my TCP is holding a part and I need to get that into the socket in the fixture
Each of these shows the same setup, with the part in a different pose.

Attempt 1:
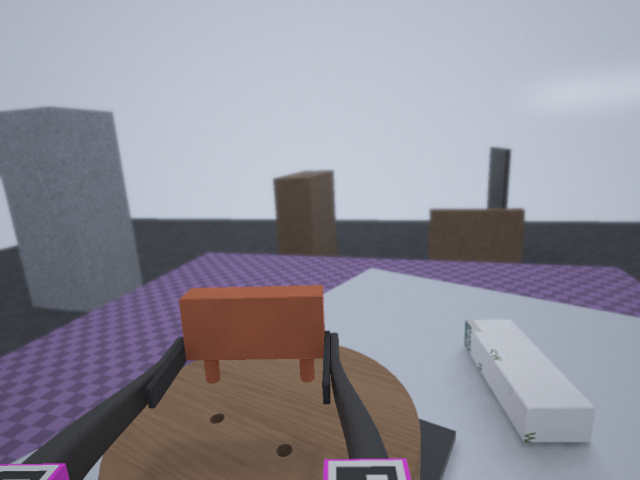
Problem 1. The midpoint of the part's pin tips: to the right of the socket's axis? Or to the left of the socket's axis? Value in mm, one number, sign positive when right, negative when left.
7
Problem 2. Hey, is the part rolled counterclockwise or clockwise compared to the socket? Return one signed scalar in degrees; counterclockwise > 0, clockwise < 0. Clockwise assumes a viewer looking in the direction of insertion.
29.7
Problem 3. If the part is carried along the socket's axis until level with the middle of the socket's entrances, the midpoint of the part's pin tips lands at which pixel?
[266, 439]
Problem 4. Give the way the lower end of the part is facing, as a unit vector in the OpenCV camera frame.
[0.04, 0.98, 0.22]

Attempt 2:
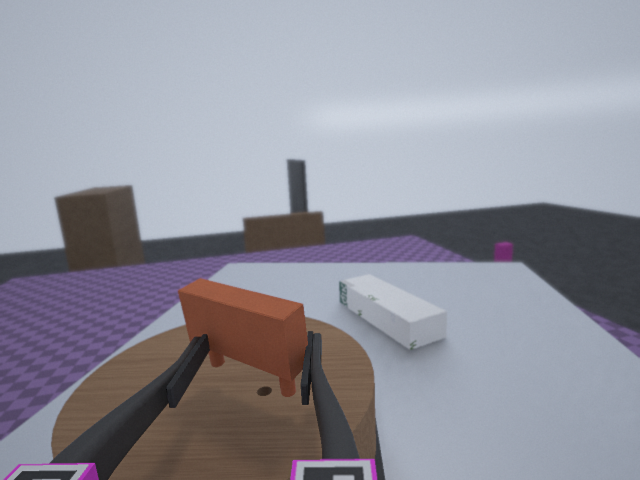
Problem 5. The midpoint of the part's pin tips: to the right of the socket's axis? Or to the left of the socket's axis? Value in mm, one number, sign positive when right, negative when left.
13
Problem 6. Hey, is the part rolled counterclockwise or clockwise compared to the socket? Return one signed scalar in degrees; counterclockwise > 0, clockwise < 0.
-30.3
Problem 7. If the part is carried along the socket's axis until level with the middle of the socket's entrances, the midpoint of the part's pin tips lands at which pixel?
[253, 400]
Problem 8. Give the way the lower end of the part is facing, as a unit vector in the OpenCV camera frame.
[0.09, 0.94, 0.34]

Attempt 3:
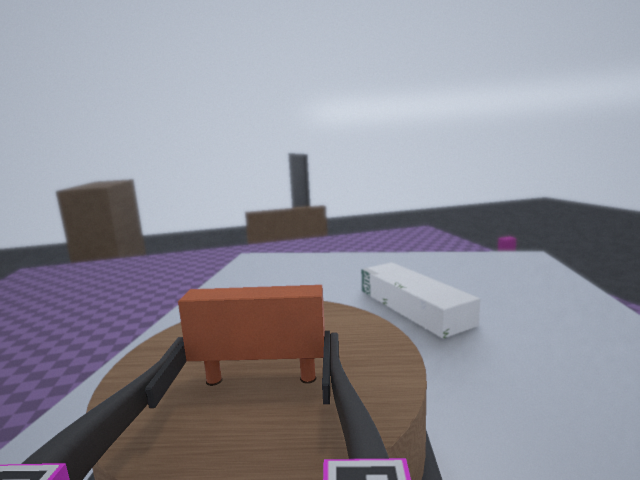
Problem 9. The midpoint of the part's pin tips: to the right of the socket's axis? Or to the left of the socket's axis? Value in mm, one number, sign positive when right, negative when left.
0
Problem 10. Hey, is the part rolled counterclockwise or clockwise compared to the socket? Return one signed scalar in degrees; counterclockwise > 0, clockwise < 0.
0.0
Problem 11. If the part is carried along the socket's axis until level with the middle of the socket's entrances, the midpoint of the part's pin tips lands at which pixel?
[261, 379]
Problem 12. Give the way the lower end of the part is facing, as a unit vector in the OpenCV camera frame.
[0.05, 0.97, 0.24]

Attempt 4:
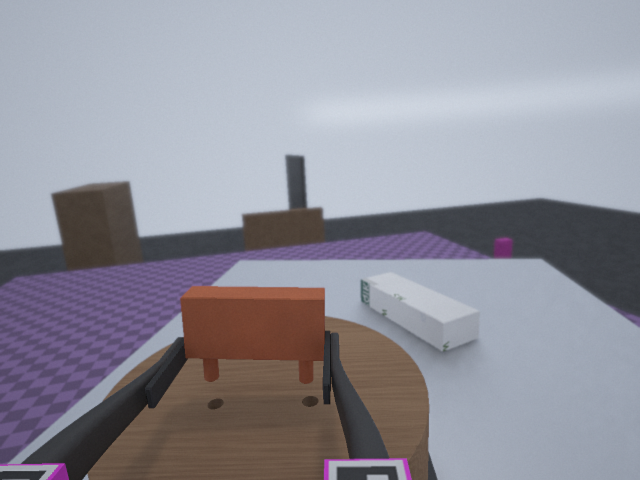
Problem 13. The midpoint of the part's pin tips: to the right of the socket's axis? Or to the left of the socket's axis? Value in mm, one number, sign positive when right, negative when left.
-1
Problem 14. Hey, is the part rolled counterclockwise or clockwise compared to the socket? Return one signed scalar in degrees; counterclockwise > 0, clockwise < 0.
-0.5
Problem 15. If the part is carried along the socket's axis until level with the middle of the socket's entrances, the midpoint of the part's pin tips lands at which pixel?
[260, 397]
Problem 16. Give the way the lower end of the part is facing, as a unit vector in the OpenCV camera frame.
[0.00, 0.97, 0.23]

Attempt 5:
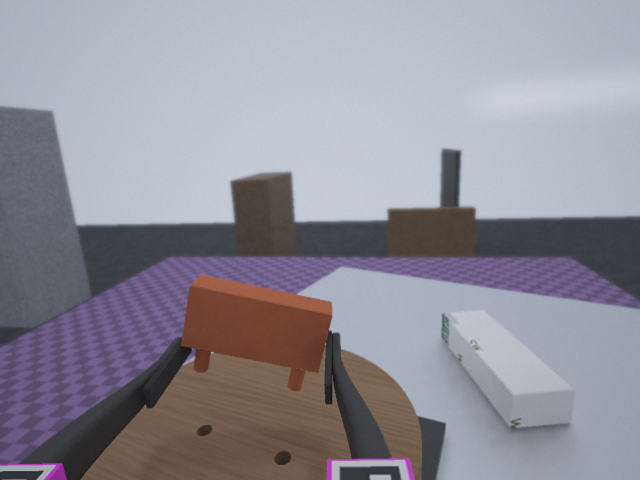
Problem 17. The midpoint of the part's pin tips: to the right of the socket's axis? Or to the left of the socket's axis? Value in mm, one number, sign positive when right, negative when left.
5
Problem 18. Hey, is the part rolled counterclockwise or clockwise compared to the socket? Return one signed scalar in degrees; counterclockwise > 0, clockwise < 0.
24.7
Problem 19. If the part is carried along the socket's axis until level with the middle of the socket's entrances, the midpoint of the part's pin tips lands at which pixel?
[253, 430]
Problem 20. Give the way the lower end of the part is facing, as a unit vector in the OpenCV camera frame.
[-0.22, 0.95, 0.24]

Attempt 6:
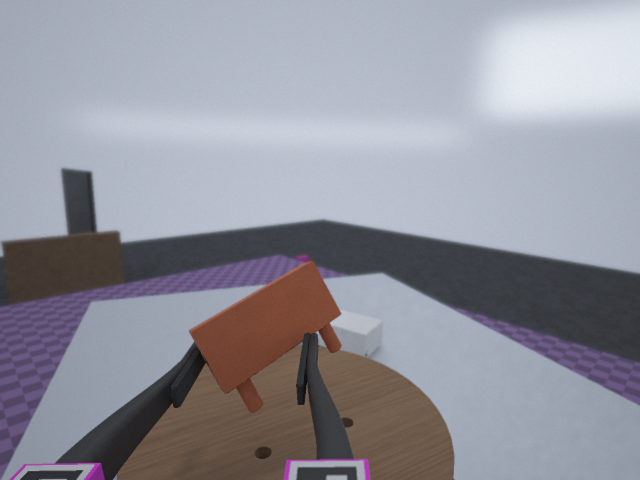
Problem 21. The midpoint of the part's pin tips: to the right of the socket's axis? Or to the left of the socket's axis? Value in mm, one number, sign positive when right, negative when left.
-4
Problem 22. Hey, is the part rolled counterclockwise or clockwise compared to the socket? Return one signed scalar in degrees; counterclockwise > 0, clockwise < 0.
0.0
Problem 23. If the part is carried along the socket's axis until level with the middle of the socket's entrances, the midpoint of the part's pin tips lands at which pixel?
[298, 440]
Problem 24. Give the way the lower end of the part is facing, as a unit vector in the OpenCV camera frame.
[0.48, 0.88, 0.02]

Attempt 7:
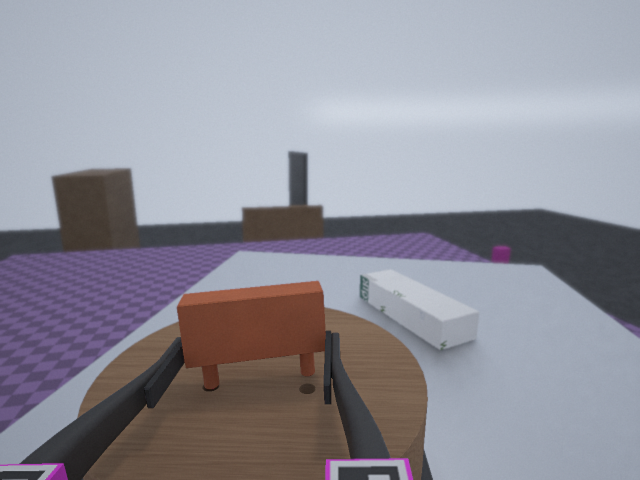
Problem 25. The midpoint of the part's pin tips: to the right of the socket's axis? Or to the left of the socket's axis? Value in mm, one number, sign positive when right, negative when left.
1
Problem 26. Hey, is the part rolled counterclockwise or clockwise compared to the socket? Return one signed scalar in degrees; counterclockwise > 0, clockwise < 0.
10.3
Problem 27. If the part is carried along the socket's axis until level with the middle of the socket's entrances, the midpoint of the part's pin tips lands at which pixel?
[260, 382]
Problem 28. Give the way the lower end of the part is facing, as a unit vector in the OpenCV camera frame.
[0.05, 0.97, 0.24]
